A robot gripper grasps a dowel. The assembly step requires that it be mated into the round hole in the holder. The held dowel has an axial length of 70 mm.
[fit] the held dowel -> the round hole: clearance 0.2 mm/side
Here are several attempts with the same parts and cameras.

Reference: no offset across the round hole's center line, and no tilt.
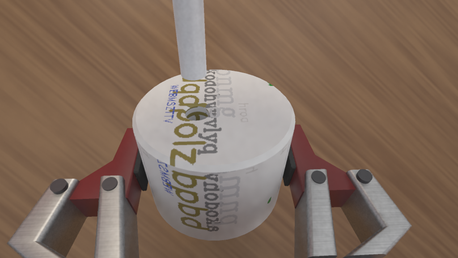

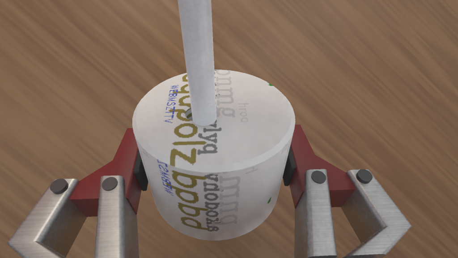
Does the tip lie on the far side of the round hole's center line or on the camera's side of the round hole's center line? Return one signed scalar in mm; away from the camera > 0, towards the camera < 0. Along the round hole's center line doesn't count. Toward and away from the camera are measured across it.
-4
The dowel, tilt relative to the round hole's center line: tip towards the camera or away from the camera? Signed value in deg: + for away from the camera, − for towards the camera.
0

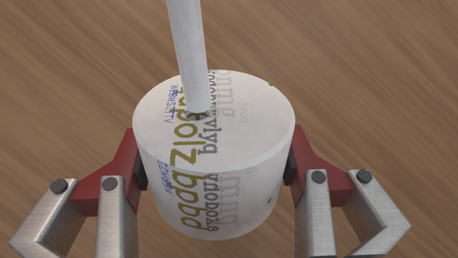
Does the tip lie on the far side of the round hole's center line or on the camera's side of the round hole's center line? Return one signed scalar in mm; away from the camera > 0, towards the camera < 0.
-5
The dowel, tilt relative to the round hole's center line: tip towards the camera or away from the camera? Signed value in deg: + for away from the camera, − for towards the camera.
-1

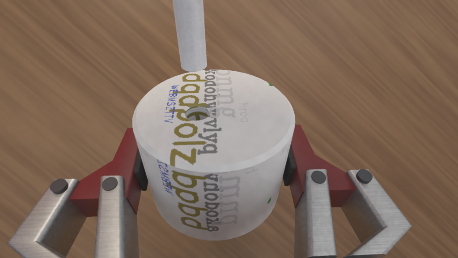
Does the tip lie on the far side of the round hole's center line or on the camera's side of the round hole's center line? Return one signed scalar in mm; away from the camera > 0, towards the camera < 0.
1
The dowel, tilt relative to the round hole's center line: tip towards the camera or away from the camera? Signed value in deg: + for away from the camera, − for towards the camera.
0

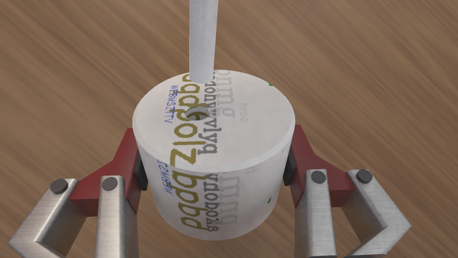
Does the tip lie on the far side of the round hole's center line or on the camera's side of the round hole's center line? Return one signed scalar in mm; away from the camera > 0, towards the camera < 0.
5

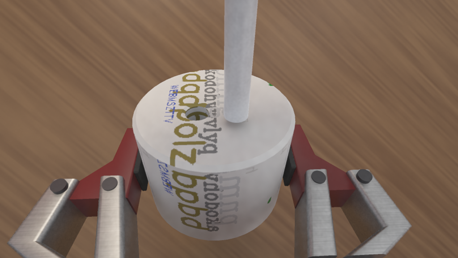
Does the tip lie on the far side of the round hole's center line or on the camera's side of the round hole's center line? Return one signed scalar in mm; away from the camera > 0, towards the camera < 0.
-6
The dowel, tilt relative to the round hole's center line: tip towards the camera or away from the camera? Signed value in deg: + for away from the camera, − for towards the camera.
0
